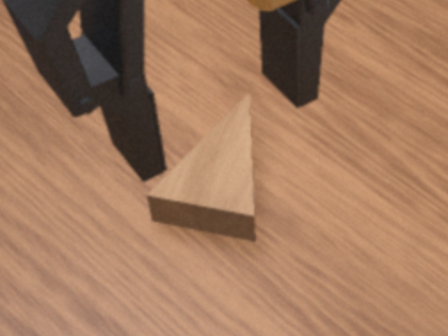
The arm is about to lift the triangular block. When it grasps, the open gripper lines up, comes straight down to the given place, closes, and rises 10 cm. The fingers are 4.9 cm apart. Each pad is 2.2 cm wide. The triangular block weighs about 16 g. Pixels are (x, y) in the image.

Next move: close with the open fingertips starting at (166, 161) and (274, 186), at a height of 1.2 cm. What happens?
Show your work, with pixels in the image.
Way in: clear.
The fingers overlap it by 0.5 cm from their tips.
Width at the pads: 3.7 cm
Once gripped, the pads press on it about 20° from head-on.
Weight: about 16 g
Center of mass: (218, 178), 0.1 cm horizontally from the middle of where it's gripped
The pads can hold that.
Answer: It's held firmly, and lifts cleanly.
